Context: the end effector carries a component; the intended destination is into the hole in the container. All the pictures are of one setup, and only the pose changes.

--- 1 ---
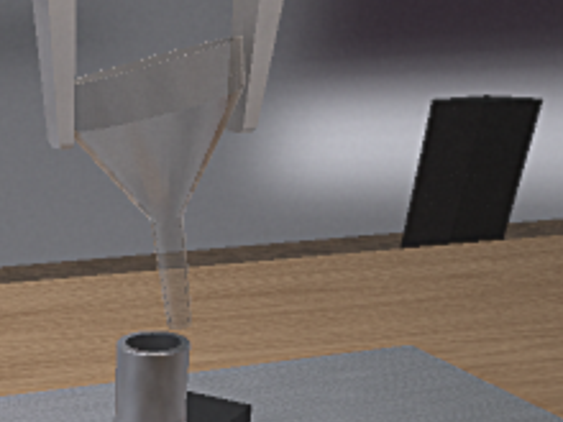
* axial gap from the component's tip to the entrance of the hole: 0.53 cm

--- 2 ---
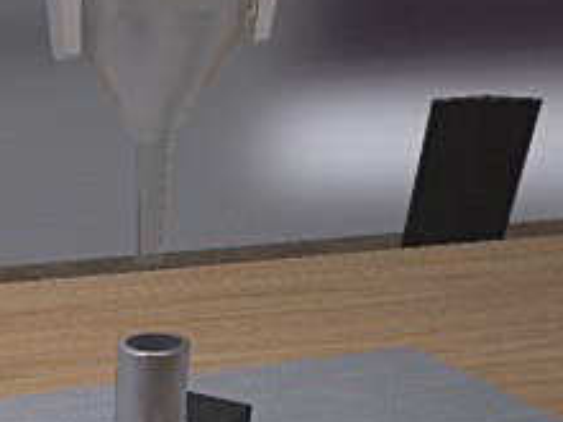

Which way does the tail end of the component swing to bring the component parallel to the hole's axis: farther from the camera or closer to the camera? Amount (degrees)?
0°
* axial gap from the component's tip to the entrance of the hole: 2.29 cm
